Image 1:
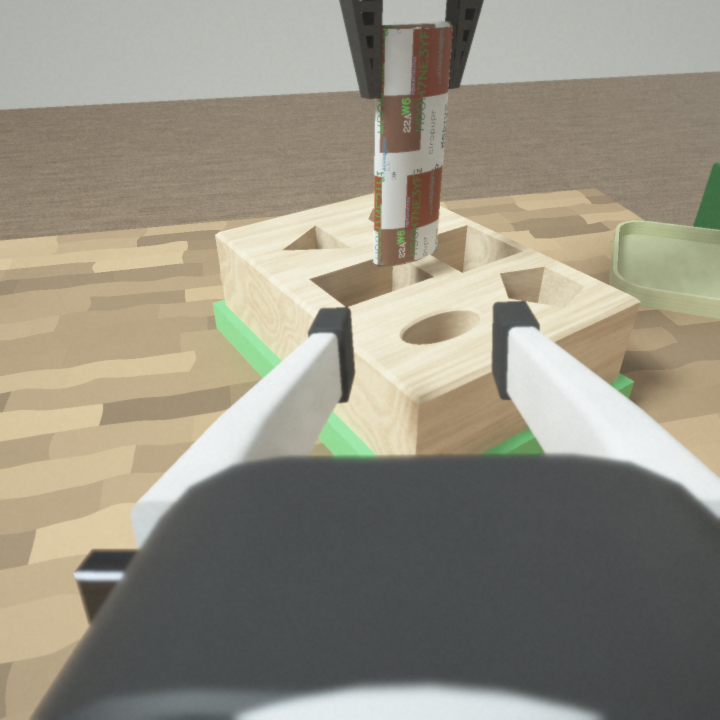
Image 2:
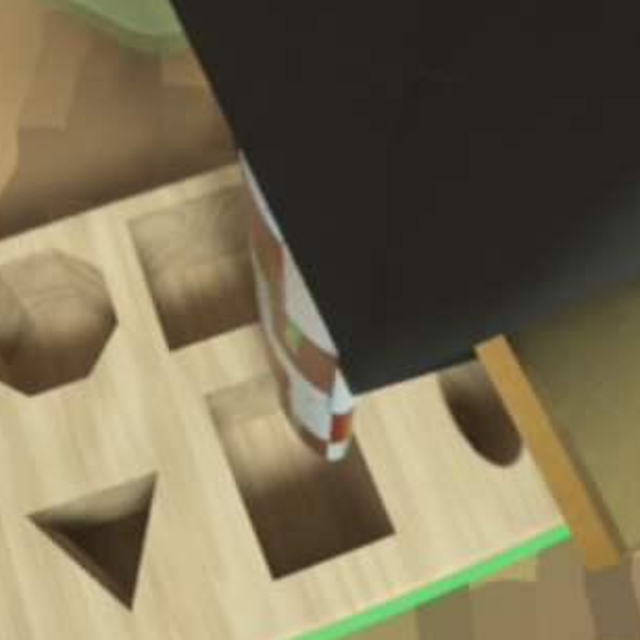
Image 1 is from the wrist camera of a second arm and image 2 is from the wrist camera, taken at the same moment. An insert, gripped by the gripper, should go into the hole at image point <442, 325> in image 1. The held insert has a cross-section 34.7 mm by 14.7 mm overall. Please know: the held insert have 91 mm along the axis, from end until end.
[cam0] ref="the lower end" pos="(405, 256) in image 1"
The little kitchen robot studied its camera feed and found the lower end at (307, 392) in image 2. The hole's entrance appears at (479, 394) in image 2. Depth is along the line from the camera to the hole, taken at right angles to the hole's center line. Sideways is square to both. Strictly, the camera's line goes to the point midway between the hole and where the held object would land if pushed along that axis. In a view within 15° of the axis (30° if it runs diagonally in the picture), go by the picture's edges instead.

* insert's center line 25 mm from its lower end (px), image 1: (408, 201)
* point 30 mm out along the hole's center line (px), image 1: (448, 255)
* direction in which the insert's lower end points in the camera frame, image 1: [0.00, 0.85, 0.53]
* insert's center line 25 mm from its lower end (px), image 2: (308, 354)
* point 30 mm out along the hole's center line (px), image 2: (514, 355)
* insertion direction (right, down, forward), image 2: [-0.07, 0.38, 0.92]
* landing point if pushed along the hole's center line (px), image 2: (305, 403)
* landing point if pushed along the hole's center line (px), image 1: (404, 276)

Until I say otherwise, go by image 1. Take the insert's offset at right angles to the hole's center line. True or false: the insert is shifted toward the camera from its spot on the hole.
False

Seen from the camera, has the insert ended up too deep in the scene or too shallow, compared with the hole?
Too deep

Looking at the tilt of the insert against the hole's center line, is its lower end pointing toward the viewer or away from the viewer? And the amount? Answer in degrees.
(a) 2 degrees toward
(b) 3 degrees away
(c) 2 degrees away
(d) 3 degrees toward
d

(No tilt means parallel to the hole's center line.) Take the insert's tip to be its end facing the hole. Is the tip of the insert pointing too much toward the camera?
Yes

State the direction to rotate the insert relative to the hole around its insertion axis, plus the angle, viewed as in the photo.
clockwise, 2°

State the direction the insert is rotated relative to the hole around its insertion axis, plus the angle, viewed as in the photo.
counterclockwise, 2°

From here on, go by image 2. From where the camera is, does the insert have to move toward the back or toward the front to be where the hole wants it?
back

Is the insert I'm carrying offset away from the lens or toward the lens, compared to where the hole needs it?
It's offset toward the lens.
